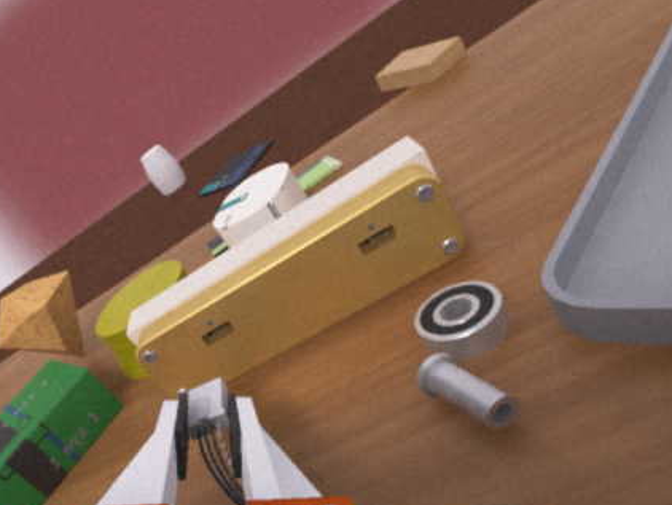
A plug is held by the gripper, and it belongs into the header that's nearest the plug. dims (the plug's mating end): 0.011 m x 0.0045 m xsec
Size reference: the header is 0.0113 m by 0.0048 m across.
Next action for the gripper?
Roll the plug 6.0 degrees counterclockwise, as seen from its rear end. Move the plug 3.9 mm right and 3.5 mm closer to the camera. Then slide it straight in.
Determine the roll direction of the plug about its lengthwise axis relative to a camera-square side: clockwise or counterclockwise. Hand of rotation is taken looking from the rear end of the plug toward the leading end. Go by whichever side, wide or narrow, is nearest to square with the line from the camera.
Counterclockwise
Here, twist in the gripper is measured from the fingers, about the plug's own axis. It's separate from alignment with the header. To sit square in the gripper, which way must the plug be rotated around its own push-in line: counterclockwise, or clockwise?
It must be rotated clockwise, by 26.2 degrees.
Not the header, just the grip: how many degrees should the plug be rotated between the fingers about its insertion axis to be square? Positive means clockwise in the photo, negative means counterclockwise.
26.2°
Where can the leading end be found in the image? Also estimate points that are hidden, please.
[207, 388]
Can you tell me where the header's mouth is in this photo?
[218, 333]
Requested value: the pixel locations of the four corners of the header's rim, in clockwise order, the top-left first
[200, 336], [228, 320], [236, 330], [208, 346]
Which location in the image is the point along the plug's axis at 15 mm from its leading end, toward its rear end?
[208, 422]
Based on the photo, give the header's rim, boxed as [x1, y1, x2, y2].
[200, 320, 236, 346]
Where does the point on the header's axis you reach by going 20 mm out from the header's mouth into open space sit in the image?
[219, 368]
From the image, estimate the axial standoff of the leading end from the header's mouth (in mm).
25.3 mm
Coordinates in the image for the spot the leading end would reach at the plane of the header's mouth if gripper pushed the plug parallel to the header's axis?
[207, 342]
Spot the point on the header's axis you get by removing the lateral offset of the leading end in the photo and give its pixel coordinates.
[220, 379]
